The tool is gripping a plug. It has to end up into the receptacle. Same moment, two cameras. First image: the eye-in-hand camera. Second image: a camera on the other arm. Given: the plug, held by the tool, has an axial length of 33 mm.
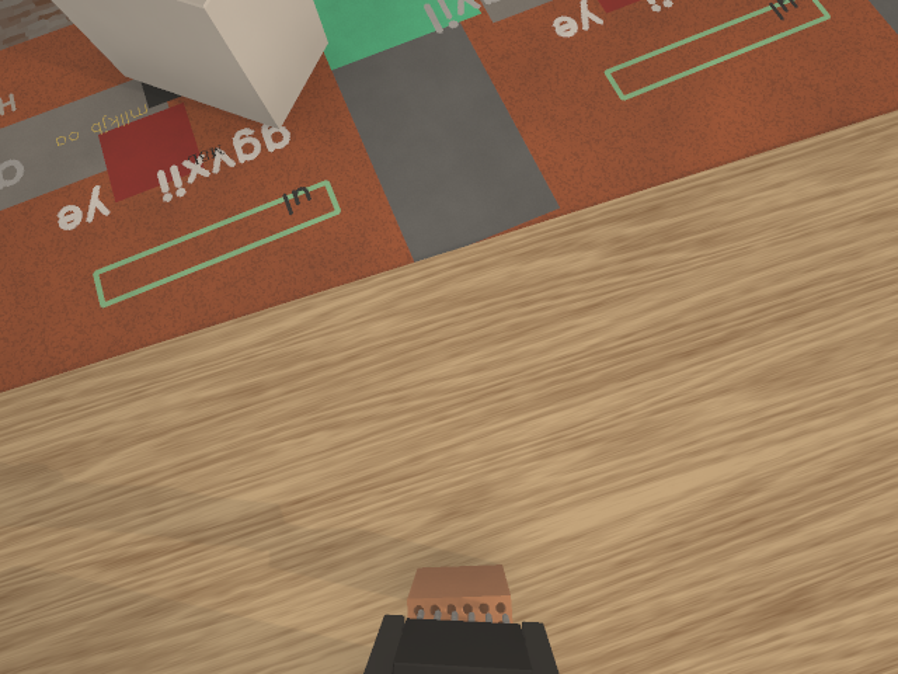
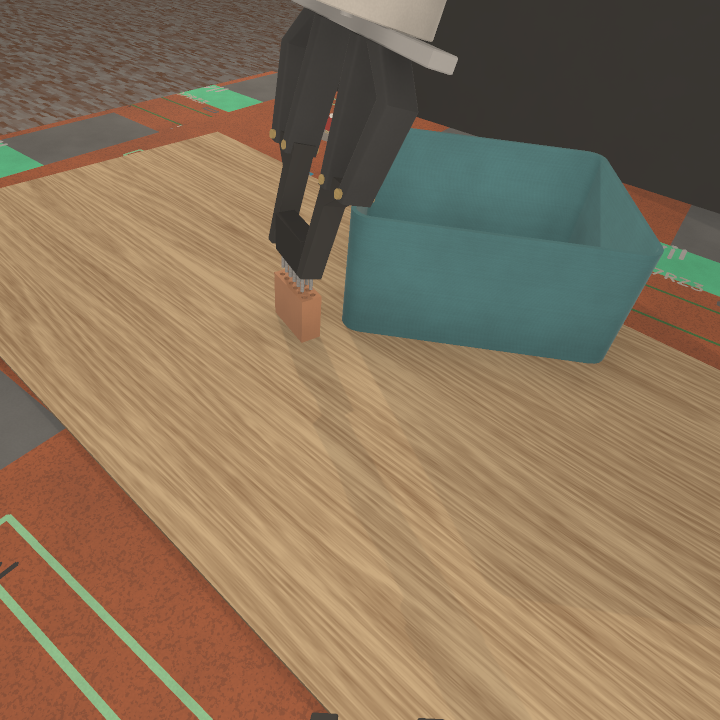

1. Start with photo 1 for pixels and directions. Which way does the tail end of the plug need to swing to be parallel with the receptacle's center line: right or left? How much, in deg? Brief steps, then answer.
Leading end at [462, 624]
20 mm back along its center line: [462, 663]
If it were straight, that would be at [462, 662]
The difference has a component of 0.3 px left
At about 3.97 px/mm, that's 0.3 / 3.97 = 0.1 mm
Its tail end leans asin(0.1 / 20) = 0° that way
So: 0°
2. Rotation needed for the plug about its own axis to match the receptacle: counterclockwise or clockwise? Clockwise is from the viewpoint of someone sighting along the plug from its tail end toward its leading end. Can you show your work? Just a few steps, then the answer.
Across its leading end, its midline runs from [420, 622] to [505, 626]
Matched to the receptacle, that would run from [420, 626] to [505, 623]
So it's rolled about 4° clockwise
So: counterclockwise
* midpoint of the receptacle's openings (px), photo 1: [459, 619]
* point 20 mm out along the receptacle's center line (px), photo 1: [458, 654]
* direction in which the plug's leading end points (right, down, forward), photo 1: [0.04, 0.21, 0.98]
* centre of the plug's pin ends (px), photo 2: [296, 277]
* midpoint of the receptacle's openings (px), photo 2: [297, 283]
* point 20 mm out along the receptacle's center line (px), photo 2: [297, 252]
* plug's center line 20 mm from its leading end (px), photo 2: [297, 246]
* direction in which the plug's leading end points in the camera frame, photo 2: [-0.10, 0.73, 0.68]
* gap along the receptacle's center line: 3.5 mm
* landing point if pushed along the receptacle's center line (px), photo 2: [296, 283]
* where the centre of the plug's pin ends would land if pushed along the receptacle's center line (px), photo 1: [463, 619]
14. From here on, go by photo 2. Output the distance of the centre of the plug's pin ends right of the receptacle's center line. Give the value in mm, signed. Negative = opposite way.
-0.4
